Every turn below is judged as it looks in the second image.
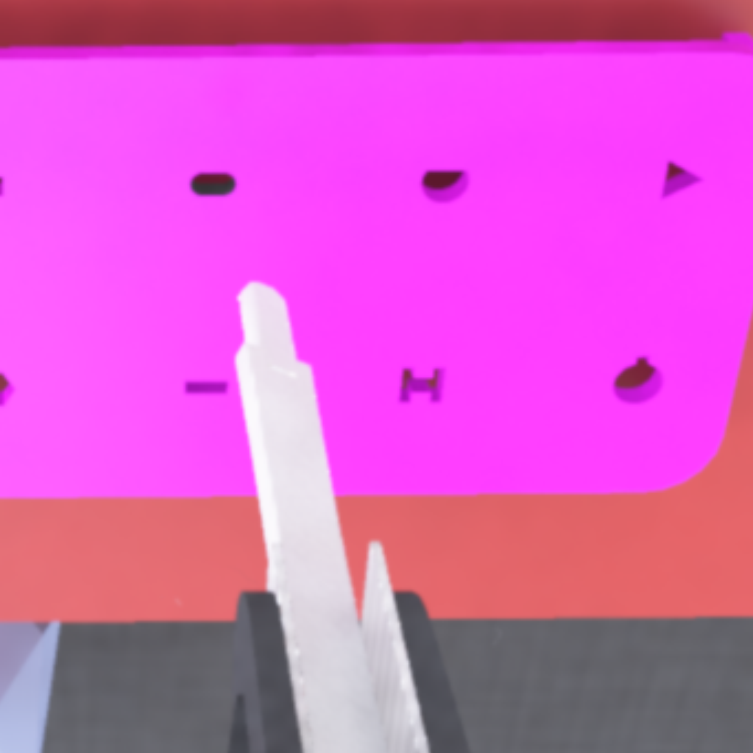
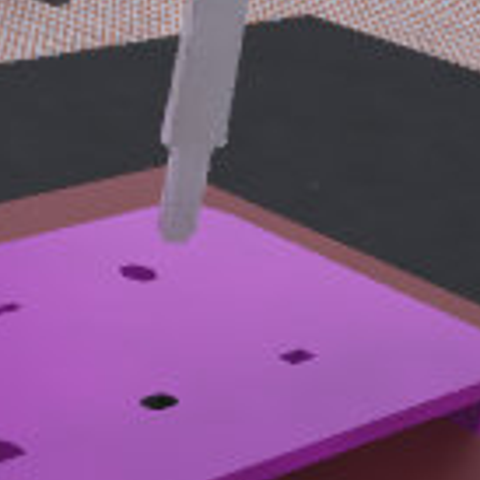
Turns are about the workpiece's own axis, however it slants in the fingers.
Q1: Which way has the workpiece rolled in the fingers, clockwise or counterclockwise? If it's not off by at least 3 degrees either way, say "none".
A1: Clockwise
